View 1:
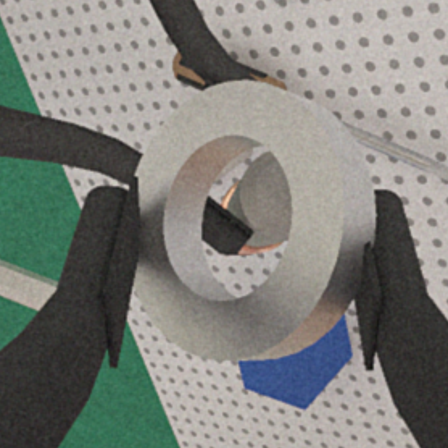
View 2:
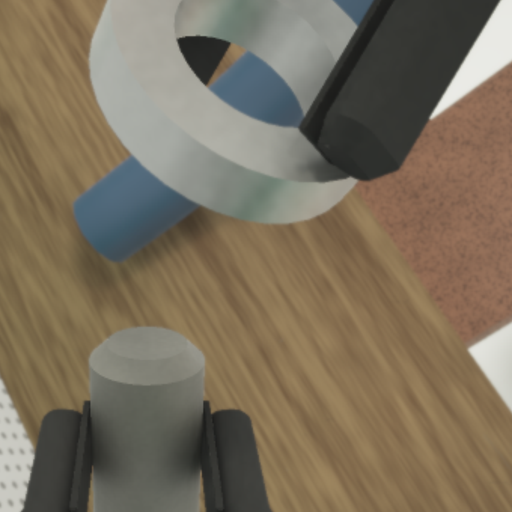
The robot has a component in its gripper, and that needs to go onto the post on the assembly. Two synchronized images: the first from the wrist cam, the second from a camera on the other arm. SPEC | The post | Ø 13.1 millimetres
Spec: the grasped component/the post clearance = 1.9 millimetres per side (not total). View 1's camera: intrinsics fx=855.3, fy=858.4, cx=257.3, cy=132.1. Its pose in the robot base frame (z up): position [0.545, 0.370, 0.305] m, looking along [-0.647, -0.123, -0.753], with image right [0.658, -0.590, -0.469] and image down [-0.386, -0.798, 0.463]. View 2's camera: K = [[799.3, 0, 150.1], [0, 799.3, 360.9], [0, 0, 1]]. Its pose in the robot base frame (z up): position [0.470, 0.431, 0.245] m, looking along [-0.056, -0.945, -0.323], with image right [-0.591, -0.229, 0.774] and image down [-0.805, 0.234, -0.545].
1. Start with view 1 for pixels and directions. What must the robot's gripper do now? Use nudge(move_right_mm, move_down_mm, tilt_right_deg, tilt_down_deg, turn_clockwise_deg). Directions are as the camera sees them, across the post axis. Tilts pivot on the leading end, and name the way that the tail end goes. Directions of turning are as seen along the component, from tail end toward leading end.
nudge(5.8, -5.4, 41, 4, 0)
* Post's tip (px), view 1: [287, 192]
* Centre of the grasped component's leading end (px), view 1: [260, 222]
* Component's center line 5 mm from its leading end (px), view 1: [231, 217]
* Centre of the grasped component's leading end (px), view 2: [229, 101]
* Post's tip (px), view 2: [147, 342]
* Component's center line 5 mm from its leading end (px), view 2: [254, 63]
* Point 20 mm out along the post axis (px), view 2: [147, 161]
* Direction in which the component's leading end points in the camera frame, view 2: [-0.36, 0.43, 0.83]
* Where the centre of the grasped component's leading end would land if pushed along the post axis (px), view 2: [218, 347]
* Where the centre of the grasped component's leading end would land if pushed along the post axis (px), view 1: [245, 231]
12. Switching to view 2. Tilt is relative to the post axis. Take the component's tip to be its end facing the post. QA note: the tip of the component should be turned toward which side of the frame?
Right
